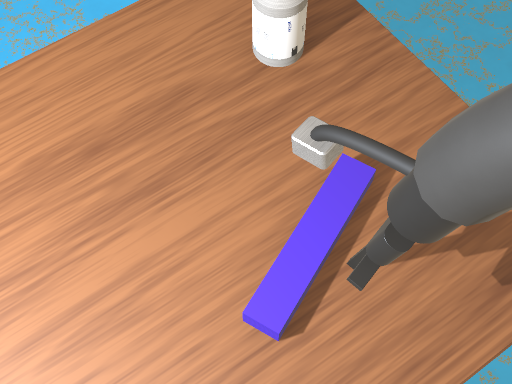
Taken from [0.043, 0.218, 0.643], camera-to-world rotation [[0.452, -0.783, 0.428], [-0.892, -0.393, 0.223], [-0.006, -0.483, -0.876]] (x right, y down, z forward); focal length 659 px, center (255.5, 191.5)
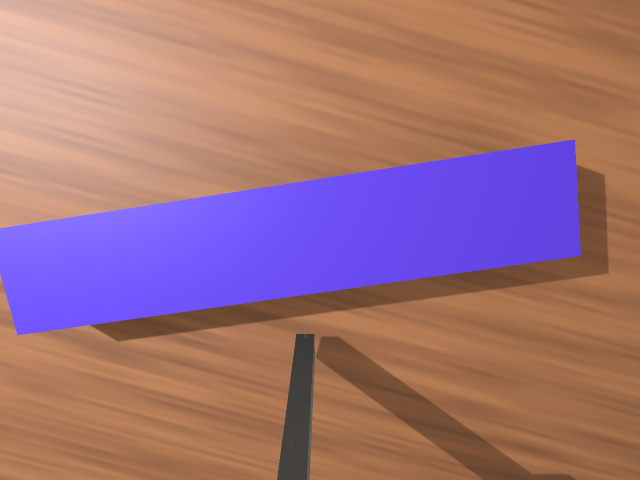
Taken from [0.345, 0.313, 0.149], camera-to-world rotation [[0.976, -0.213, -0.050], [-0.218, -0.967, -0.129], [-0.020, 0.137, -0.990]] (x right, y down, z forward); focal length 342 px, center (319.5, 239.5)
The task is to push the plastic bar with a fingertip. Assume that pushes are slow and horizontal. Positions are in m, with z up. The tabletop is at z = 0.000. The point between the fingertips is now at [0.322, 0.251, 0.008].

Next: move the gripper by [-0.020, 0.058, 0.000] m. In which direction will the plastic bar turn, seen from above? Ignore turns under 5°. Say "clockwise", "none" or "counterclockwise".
clockwise
